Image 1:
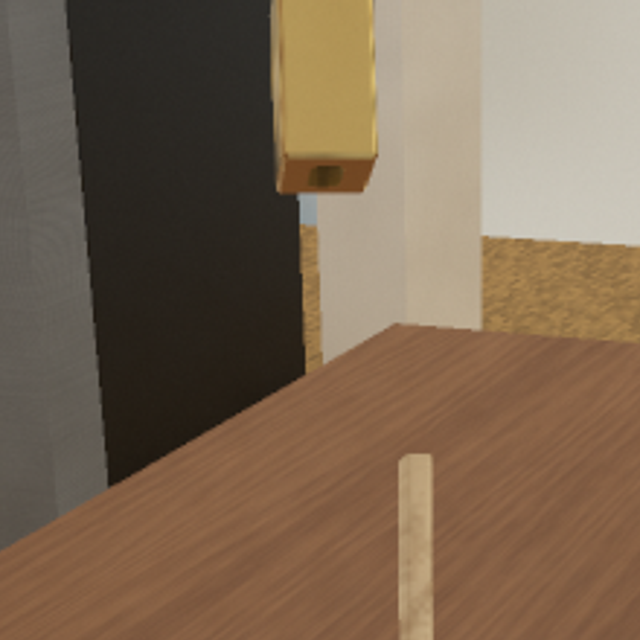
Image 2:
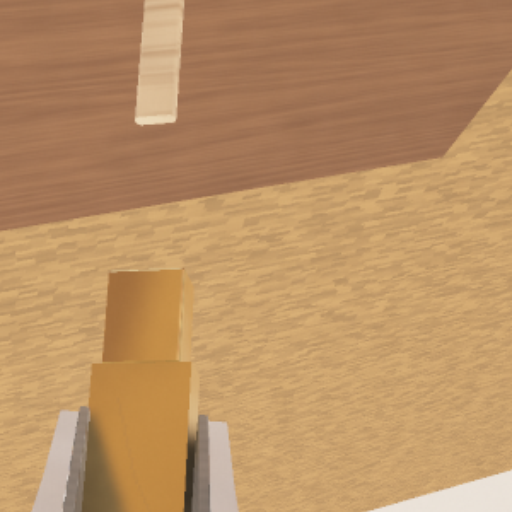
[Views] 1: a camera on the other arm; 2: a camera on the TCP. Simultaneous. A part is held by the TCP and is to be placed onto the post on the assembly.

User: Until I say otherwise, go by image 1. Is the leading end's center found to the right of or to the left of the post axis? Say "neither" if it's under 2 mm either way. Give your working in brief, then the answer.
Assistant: Leading end at x=325, y=176, post at x=415, y=458
Gap along the axis ≈ 19.1 mm
Pushed straight on, it lands at x=327, y=459
Its miss has a component of 87.1 px to the left
Scale that way ≈ 14.47 px/mm
Offset = 87.1 / 14.47 = 6.0 mm
So: Left
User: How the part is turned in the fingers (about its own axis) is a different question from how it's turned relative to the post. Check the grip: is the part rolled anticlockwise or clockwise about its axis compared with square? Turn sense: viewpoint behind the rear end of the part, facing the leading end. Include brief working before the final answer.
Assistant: Across its leading end, its midline runs from x=278, y=177 to x=372, y=176
Square in the fingers, that would run from x=279, y=180 to x=371, y=173
So it's rolled about 14° anticlockwise
So: Anticlockwise
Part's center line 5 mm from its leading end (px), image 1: x=323, y=101
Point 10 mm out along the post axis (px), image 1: x=414, y=311
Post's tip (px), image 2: x=155, y=119
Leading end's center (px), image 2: x=151, y=278
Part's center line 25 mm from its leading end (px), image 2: x=139, y=471
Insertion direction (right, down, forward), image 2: [0.07, -0.95, 0.31]
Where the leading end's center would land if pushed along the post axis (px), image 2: x=161, y=145
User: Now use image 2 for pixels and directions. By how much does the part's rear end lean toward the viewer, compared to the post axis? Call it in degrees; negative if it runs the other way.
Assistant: -1
